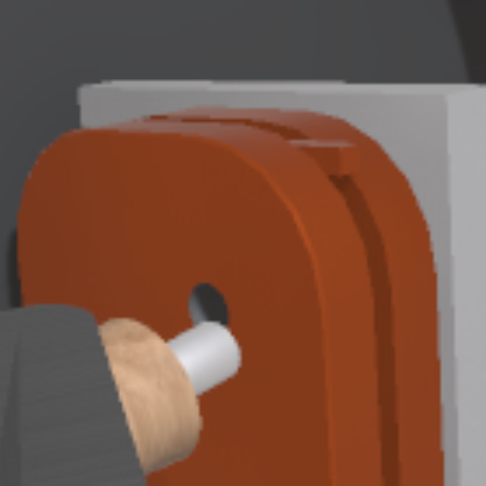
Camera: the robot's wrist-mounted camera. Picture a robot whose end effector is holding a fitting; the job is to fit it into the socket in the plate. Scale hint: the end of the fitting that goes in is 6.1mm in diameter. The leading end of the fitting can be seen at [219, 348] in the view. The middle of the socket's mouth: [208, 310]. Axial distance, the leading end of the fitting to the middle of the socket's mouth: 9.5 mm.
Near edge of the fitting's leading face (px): [237, 342]
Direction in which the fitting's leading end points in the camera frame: [0.76, -0.38, 0.53]
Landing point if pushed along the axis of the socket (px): [284, 326]
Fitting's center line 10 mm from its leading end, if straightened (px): [145, 373]
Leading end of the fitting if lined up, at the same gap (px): [144, 330]

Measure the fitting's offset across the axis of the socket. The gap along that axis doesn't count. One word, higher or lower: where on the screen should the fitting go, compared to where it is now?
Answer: higher

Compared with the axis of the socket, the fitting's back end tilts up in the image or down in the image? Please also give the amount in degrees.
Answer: Down, 8.4°

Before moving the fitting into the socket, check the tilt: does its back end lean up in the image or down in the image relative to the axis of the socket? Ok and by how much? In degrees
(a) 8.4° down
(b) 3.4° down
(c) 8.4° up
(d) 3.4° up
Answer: a

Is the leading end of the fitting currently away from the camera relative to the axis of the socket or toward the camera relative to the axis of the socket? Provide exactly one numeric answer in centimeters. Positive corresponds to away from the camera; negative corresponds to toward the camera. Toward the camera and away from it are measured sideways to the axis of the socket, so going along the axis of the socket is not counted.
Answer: -1.1

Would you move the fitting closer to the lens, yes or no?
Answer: No
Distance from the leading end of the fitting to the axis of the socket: 1.1 cm
